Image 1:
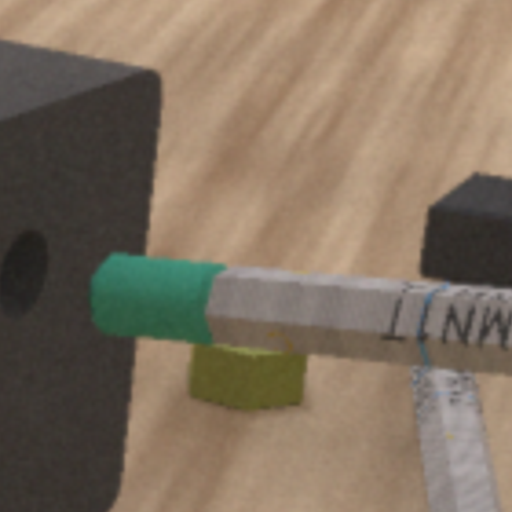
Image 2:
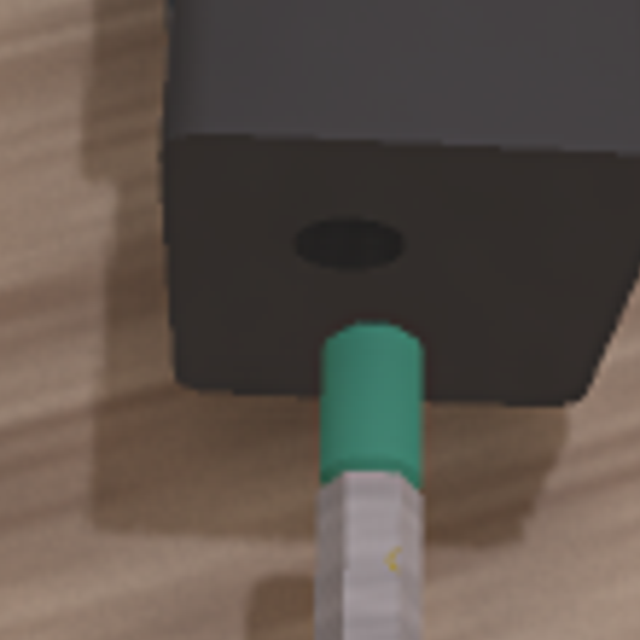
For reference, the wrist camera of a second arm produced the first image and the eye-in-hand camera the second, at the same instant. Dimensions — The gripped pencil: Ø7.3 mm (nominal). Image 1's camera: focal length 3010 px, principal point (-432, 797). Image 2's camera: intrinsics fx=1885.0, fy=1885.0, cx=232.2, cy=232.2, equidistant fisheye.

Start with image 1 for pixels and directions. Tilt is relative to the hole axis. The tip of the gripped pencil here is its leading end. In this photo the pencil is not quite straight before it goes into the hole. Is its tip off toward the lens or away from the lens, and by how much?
Away from the lens, 3°
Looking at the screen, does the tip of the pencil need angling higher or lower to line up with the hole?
Higher
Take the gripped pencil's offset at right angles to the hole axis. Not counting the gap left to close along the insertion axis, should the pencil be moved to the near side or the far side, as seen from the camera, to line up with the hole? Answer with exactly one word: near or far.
near
